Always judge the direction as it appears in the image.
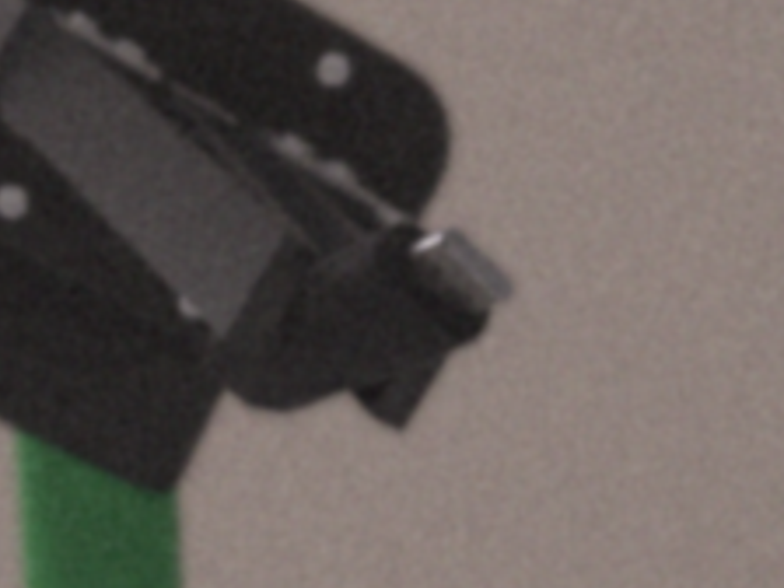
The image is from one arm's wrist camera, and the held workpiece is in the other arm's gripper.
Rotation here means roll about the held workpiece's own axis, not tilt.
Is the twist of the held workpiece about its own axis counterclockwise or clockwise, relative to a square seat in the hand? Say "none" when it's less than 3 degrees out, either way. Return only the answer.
clockwise
